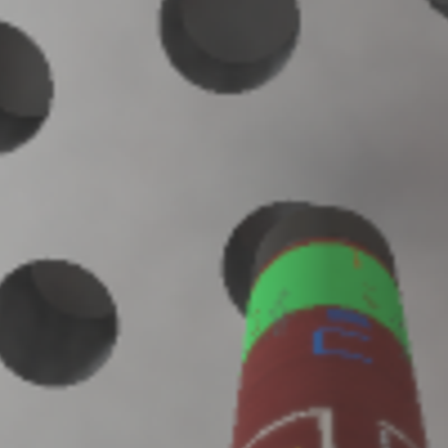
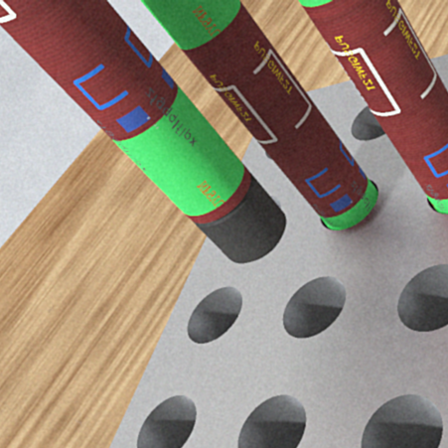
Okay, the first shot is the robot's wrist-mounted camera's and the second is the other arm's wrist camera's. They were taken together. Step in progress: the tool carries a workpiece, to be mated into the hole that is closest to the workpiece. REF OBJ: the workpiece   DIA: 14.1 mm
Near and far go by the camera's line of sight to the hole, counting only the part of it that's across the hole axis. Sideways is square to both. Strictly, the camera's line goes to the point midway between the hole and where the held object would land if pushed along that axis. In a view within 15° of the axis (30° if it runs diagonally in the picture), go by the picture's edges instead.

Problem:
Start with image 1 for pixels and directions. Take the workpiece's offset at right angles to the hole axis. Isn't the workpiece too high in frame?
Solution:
Yes
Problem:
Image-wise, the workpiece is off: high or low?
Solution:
High
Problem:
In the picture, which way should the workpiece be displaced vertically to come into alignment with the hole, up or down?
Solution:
Down
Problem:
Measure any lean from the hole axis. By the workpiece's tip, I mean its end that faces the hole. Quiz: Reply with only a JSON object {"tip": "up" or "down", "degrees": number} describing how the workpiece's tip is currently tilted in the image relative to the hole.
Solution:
{"tip": "up", "degrees": 2}
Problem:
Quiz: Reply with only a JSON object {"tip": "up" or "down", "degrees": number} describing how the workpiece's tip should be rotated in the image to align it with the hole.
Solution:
{"tip": "down", "degrees": 2}
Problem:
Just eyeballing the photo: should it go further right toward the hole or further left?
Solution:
It should go further left.
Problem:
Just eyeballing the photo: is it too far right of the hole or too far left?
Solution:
It's too far right.
